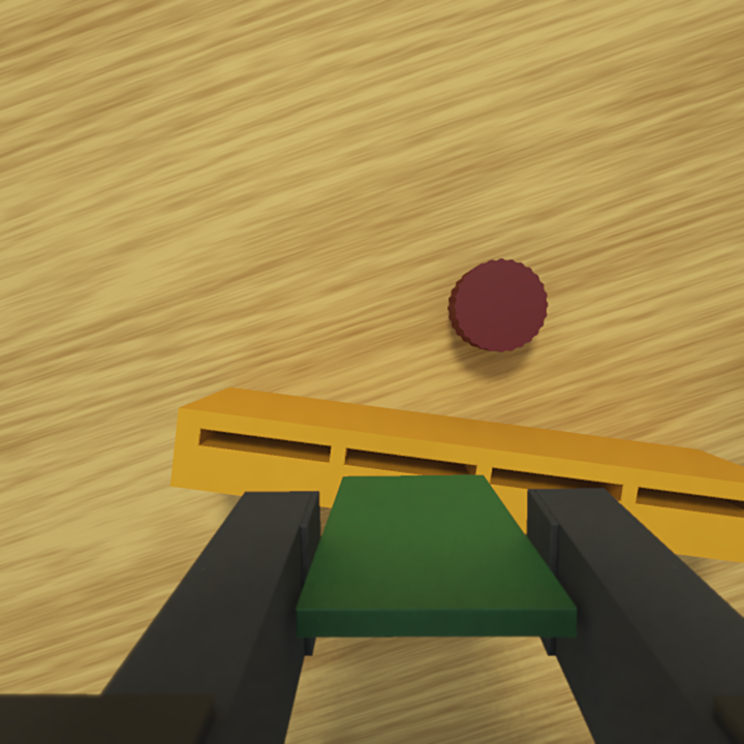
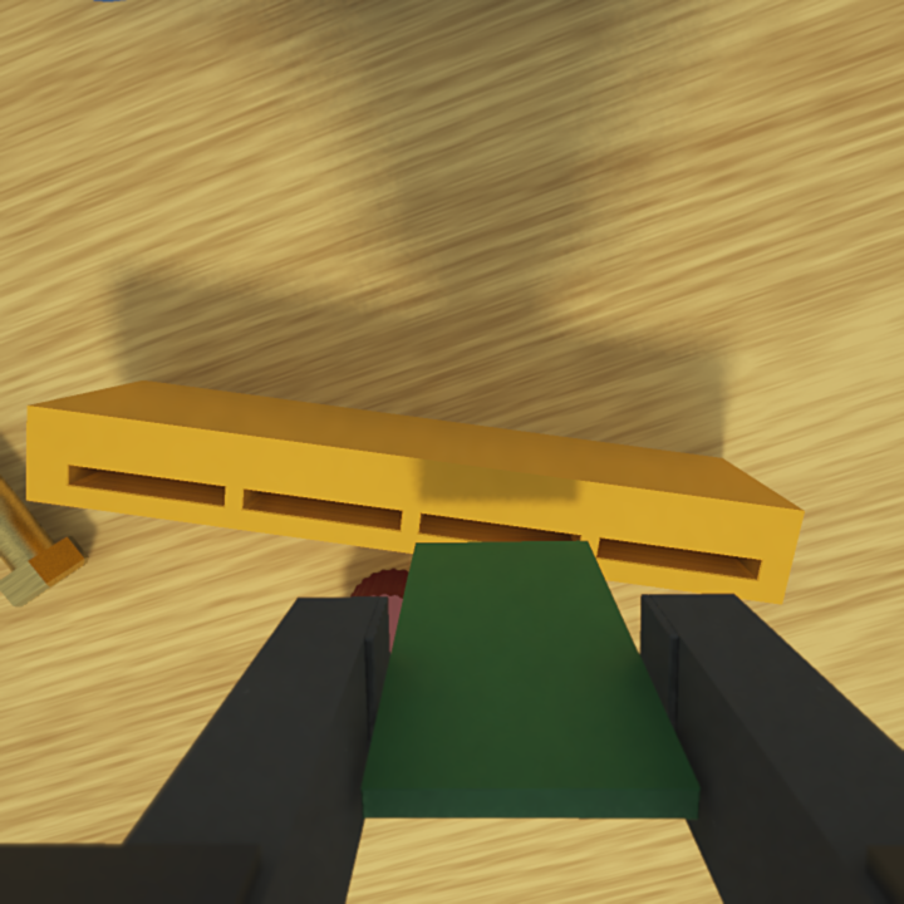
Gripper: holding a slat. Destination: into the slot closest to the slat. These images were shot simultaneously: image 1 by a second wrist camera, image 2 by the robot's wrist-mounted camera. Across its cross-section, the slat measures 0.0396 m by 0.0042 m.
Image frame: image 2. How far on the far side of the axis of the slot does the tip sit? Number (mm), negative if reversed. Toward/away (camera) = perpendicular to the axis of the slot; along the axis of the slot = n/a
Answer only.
-1

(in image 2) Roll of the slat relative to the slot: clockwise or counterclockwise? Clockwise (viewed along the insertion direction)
Counterclockwise

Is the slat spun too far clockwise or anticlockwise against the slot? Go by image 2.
anticlockwise

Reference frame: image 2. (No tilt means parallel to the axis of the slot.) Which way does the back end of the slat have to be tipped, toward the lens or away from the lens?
Toward the lens

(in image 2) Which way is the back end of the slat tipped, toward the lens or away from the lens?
Away from the lens
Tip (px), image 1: (412, 482)
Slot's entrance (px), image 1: (410, 465)
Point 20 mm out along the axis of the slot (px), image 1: (414, 482)
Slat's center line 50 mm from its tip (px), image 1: (422, 544)
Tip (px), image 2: (501, 549)
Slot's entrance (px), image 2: (499, 534)
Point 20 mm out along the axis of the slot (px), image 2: (501, 562)
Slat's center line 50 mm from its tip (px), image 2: (513, 662)
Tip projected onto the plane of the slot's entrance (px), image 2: (500, 529)
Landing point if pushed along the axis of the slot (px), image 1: (410, 469)

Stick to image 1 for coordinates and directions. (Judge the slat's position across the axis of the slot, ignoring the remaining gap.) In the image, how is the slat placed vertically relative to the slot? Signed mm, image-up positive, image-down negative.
-1 mm

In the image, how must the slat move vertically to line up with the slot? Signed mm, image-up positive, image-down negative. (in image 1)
+1 mm
